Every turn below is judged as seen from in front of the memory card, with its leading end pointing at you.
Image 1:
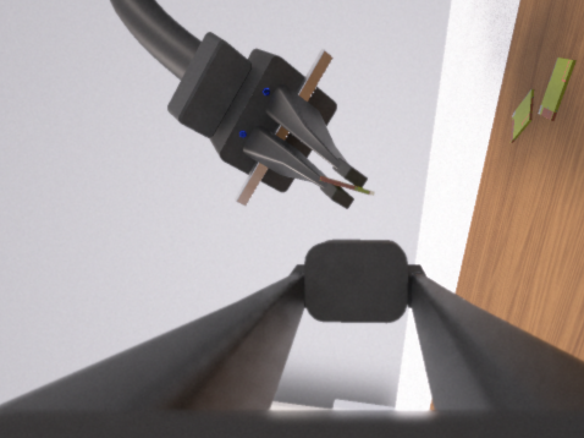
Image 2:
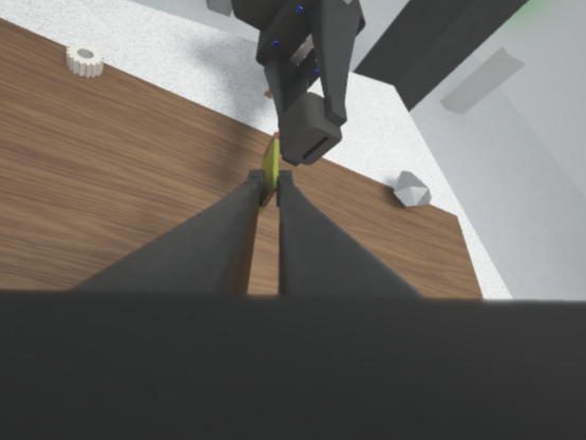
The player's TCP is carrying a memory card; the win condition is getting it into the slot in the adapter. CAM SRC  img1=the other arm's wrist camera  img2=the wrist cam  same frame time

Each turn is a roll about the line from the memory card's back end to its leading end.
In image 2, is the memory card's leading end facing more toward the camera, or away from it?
away
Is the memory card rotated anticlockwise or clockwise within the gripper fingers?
anticlockwise
